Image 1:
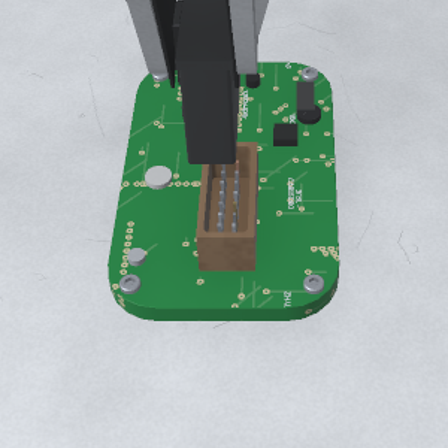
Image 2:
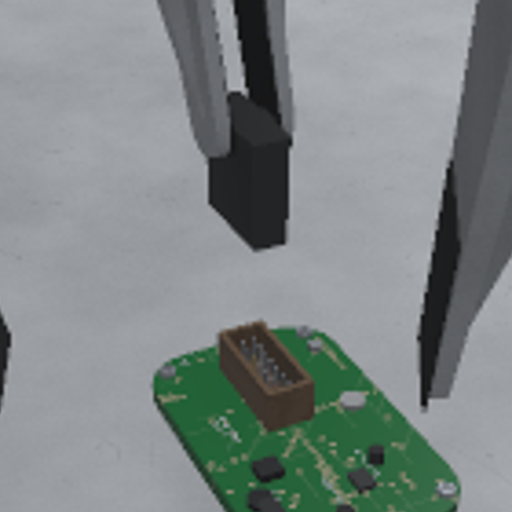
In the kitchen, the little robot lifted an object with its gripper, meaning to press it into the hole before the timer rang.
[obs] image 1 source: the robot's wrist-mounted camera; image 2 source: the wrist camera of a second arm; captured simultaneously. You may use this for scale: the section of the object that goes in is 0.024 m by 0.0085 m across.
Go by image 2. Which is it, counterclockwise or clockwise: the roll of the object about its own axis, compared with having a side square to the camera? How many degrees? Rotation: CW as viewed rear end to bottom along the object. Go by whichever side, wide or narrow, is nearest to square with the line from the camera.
Counterclockwise, 25°

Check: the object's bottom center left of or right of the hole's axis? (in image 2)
Left

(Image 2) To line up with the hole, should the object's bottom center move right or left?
Right

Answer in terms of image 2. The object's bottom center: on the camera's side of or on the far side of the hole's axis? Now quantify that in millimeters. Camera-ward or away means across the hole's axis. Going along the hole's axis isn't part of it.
Far side, 9.3 mm
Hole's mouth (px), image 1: (228, 187)
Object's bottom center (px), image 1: (215, 118)
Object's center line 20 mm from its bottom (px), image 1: (209, 34)
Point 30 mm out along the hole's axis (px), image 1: (221, 82)
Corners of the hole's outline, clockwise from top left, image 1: (210, 146), (251, 146), (247, 232), (203, 232)
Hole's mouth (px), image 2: (265, 356)
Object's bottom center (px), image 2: (247, 223)
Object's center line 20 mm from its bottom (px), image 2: (246, 139)
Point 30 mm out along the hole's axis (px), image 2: (264, 244)
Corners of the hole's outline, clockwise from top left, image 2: (225, 333), (259, 324), (306, 379), (271, 390)
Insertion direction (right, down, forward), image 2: [-0.02, 0.76, 0.64]
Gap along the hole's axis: 29.9 mm
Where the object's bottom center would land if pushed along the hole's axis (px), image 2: (248, 333)
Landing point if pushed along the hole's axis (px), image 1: (222, 223)

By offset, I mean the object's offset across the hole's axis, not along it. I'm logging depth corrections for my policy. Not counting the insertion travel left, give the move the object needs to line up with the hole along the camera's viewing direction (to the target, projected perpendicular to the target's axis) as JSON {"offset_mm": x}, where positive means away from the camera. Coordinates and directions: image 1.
{"offset_mm": 9.9}

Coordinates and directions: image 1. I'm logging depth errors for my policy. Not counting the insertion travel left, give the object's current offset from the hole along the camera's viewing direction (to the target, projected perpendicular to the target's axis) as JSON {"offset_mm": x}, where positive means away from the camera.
{"offset_mm": -9.9}
